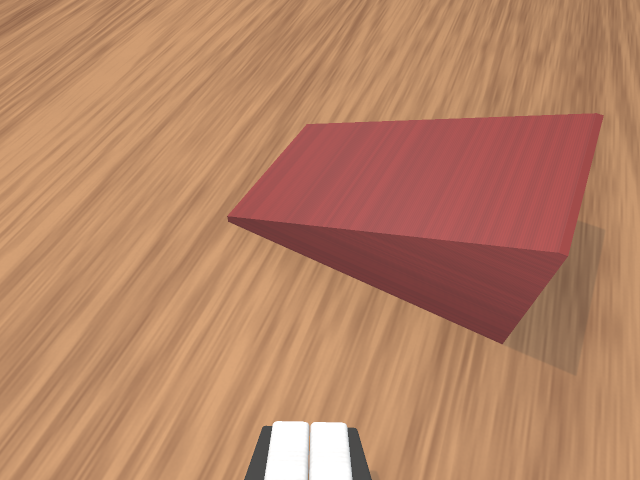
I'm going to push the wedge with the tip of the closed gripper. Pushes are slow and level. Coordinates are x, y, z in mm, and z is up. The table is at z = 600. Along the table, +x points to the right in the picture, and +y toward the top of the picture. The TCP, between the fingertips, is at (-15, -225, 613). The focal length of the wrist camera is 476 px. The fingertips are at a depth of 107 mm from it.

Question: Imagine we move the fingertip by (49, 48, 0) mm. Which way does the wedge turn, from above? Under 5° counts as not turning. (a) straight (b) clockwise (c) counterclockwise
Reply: c
